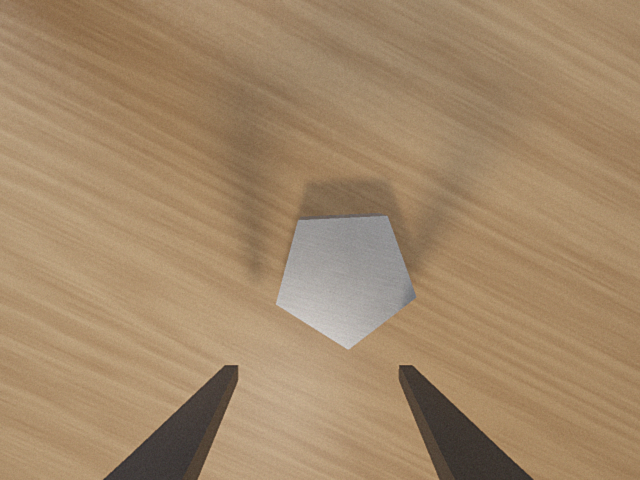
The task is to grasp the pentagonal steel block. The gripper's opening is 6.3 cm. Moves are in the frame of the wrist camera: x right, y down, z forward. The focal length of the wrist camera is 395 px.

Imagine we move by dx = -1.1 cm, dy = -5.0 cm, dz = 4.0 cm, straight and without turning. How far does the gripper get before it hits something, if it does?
About 3.0 cm

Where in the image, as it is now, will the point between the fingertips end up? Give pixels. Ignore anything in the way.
(297, 243)

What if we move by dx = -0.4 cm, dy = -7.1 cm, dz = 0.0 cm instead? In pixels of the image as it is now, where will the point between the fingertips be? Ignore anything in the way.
(308, 190)

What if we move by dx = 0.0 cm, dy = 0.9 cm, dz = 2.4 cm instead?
(318, 374)

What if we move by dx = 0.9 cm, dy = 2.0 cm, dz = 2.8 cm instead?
(337, 393)
